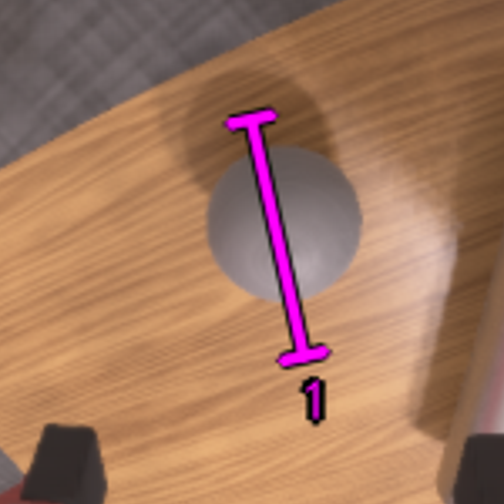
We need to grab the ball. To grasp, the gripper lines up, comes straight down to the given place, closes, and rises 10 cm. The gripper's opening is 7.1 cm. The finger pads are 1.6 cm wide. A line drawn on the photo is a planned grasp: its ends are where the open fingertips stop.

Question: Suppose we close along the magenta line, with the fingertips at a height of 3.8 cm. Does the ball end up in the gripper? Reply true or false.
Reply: false
